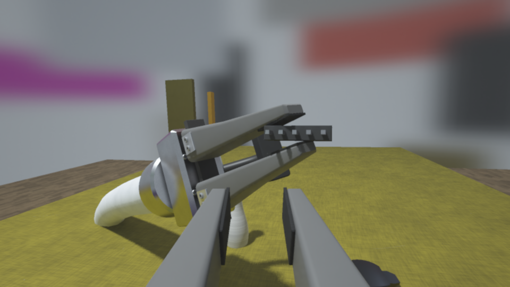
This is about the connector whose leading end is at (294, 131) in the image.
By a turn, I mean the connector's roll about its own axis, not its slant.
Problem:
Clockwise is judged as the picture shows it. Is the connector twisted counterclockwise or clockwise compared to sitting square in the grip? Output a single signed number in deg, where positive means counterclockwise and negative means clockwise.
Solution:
-20

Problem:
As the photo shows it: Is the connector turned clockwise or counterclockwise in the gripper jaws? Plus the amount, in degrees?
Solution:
Clockwise, 20 degrees

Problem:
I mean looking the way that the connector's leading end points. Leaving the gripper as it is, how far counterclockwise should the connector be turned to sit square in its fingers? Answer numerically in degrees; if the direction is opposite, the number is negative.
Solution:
-20
